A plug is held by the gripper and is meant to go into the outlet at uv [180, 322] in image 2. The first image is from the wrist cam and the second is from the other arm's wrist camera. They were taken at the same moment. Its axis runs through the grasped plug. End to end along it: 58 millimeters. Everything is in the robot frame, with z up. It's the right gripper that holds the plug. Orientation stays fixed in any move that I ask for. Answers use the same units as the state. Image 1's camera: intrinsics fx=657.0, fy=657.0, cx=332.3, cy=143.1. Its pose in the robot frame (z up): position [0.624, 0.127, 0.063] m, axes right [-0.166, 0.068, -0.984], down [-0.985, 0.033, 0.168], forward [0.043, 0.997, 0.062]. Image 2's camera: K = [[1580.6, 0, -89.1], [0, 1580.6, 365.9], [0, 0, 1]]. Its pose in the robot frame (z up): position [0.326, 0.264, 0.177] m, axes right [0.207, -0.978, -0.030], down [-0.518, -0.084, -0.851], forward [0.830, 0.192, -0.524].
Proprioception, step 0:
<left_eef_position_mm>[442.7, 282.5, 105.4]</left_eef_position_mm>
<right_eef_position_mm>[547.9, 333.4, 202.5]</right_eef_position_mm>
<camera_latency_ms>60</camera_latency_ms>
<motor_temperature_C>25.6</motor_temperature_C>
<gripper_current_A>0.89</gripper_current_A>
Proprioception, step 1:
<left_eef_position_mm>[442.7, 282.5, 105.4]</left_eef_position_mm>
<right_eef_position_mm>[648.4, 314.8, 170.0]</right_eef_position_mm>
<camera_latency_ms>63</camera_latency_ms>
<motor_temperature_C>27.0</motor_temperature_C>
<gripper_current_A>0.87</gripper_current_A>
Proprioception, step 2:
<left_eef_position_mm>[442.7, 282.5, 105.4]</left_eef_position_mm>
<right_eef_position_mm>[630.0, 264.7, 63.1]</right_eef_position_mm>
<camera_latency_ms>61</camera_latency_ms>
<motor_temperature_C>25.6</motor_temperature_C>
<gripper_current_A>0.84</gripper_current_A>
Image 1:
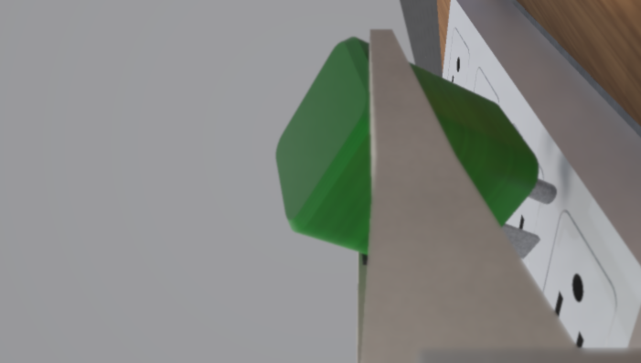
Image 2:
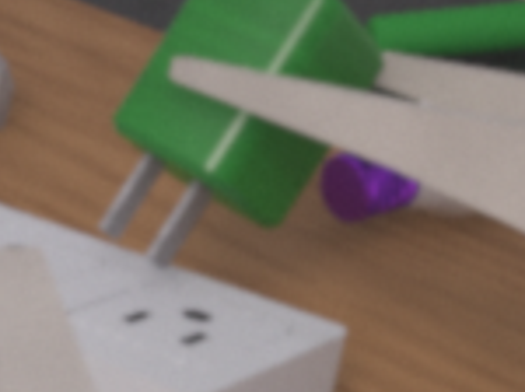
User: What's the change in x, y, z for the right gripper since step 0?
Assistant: [82.1, -68.7, -139.4]
